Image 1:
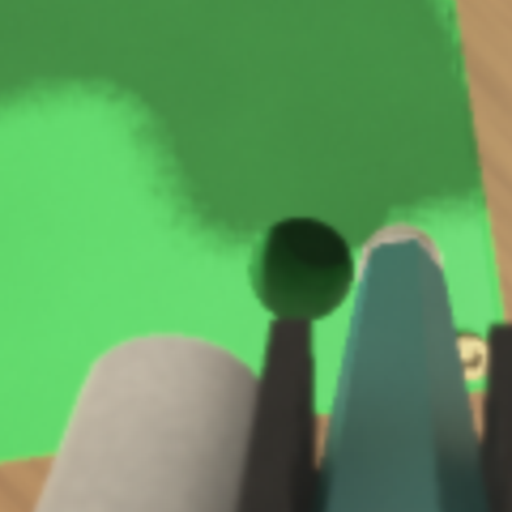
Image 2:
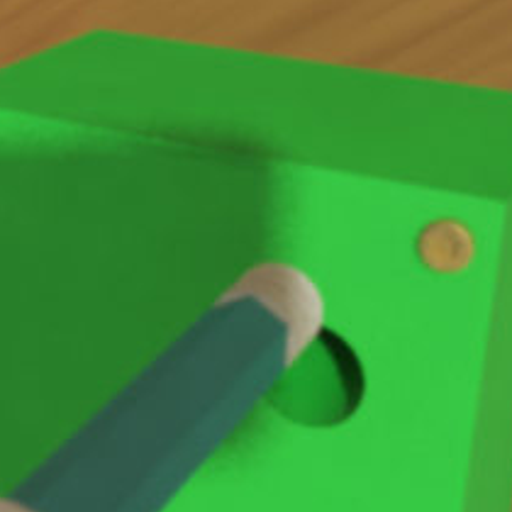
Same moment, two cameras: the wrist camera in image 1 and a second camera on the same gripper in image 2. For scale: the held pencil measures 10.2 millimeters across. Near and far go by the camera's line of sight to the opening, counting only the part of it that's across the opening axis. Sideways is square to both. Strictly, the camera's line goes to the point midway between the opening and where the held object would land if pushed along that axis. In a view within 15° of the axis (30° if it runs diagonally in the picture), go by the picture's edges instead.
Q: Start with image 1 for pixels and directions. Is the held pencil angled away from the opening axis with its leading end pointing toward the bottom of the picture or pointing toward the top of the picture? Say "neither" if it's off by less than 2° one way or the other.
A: neither
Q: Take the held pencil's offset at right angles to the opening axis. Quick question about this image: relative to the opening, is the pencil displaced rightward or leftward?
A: It's displaced rightward.
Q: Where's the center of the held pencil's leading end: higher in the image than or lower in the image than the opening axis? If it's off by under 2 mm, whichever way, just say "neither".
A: higher
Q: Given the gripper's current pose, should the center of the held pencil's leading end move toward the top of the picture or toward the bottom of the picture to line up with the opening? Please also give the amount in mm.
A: 2.8 mm down
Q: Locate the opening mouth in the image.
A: (301, 270)
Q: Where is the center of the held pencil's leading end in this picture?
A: (401, 263)
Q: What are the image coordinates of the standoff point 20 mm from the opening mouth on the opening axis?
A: (285, 301)
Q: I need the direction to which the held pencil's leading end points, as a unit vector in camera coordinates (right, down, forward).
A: [0.02, -0.05, 1.00]
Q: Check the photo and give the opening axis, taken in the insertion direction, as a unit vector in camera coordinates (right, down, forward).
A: [0.02, -0.05, 1.00]
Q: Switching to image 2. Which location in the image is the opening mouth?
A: (308, 375)
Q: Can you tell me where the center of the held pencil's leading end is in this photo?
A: (281, 303)
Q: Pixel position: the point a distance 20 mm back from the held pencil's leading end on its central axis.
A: (211, 375)
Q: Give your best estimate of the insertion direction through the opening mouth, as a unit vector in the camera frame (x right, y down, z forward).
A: [0.43, -0.33, 0.84]
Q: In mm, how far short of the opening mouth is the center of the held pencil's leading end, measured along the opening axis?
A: 10.5 mm
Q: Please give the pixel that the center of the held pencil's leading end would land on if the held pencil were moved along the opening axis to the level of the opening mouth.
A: (313, 271)
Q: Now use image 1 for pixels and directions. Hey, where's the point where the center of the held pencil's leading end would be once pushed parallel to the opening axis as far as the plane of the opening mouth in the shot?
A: (401, 249)
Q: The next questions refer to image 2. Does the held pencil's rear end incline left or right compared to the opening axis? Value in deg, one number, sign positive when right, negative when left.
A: 0
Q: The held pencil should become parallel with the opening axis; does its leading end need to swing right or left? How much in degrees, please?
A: 0°
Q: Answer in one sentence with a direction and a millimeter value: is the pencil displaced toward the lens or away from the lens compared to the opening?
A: It is displaced 11.3 mm toward the lens.
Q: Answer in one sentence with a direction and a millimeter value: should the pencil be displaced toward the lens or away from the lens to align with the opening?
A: It should be displaced 11.3 mm away from the lens.
